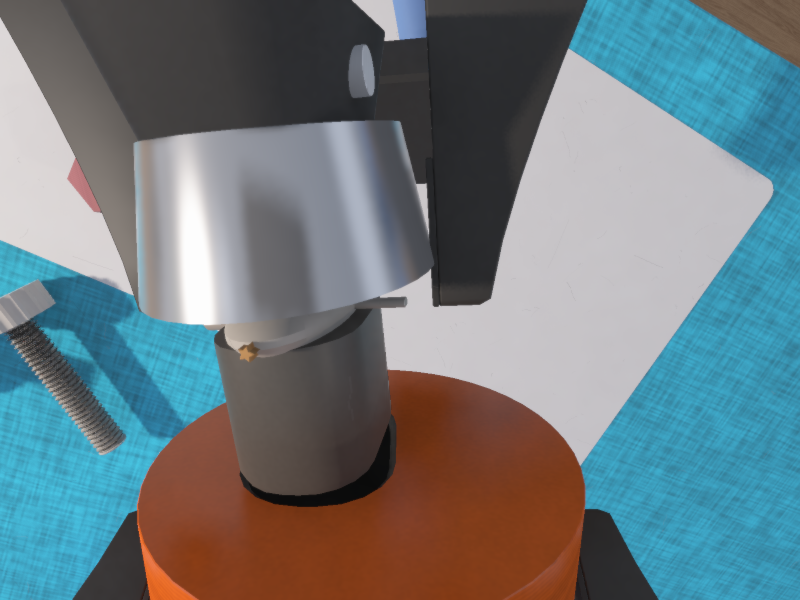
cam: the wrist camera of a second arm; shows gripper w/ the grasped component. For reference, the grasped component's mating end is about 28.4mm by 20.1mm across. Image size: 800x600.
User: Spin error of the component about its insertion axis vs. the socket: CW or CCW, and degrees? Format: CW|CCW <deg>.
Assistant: CW 10
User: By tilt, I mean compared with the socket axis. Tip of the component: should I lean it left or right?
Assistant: Left.
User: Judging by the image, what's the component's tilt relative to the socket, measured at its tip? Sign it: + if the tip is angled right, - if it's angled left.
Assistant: 5°
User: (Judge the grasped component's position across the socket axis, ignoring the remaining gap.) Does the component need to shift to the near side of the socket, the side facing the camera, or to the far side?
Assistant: far
